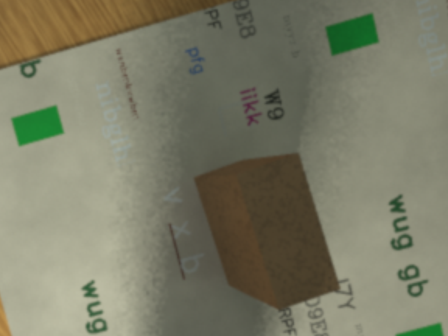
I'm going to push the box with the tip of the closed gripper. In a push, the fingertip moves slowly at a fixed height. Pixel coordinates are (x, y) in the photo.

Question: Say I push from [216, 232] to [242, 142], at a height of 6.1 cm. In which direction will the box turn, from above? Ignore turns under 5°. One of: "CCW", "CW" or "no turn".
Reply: CW
